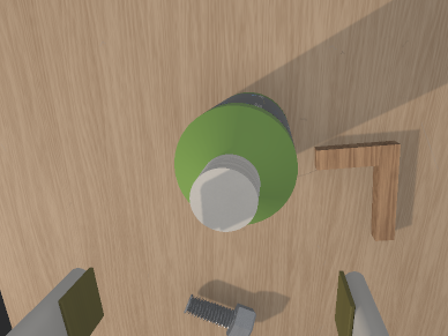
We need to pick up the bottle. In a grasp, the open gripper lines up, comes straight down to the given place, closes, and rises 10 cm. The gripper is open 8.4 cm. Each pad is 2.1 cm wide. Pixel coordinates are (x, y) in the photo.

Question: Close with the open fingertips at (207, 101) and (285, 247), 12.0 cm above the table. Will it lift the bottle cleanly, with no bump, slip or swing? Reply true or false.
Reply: true
